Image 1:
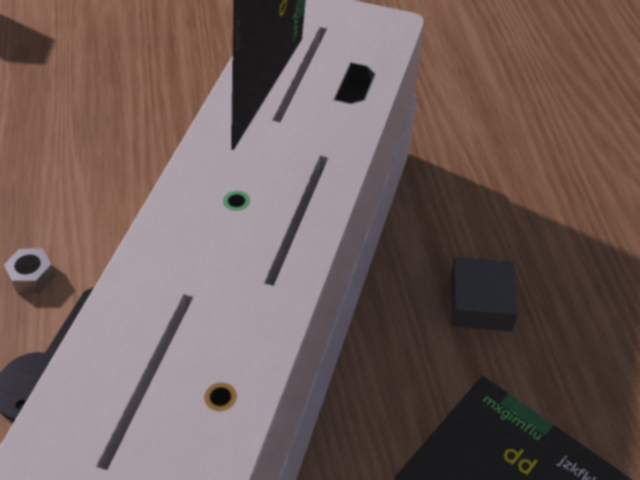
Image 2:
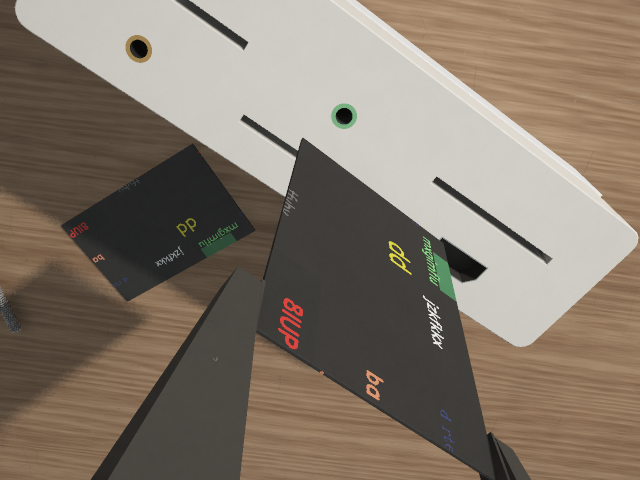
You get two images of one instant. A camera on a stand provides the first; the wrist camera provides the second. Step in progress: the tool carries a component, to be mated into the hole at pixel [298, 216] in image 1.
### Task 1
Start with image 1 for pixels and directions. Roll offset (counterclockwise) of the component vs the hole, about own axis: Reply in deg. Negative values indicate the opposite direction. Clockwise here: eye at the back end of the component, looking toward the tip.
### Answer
-3

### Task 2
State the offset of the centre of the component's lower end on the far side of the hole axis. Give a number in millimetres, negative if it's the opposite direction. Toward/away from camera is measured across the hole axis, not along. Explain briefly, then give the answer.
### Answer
Image 1: tip at (268, 91), hole at (298, 216)
Image 2: tip at (374, 193), hole at (309, 163)
Let g be the gap along the axis, d the offset away from image 1's camera, and s the offset to the right in image 1
s ≈ -8.8 mm
In image 1 it looks 37.0 mm out along the axis: 0.66 g + 0.75 d + 0.02 s = 37.0
In image 2 it looks 20.4 mm across the axis (right is positive): 0.99 d - 0.13 s = 20.4
Solving: g = 34.2 mm, d = 19.5 mm
So: 19.5

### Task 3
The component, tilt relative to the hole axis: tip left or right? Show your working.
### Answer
Tip at (268, 91)
30 mm back along its center line: (273, 7)
If it were straight, that would be at (266, 6)
The difference has a component of 7.2 px right
At about 3.7 px/mm, that's 7.2 / 3.7 = 1.9 mm
Its back end leans asin(1.9 / 30) = 4° that way, so its tip points left
So: Left

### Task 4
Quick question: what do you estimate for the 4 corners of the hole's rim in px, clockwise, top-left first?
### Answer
(320, 155), (328, 157), (273, 285), (264, 283)

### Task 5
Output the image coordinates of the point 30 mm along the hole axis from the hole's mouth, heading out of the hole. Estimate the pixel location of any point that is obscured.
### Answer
(299, 147)

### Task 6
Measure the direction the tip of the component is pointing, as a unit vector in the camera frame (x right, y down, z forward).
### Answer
[-0.09, 0.62, 0.78]

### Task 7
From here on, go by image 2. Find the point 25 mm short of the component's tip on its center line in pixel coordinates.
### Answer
(376, 234)

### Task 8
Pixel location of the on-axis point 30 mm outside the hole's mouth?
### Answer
(304, 196)

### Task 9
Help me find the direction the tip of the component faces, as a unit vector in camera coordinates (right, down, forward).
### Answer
[0.07, -0.50, 0.87]

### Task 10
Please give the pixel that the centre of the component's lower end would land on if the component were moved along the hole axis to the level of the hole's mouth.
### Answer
(369, 156)

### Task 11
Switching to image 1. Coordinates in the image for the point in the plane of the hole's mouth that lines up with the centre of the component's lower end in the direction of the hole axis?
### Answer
(270, 171)

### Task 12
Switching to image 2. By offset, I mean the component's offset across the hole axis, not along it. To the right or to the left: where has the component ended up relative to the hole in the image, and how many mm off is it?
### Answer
To the right, 21.1 mm

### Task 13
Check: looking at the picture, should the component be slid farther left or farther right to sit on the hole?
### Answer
Farther left
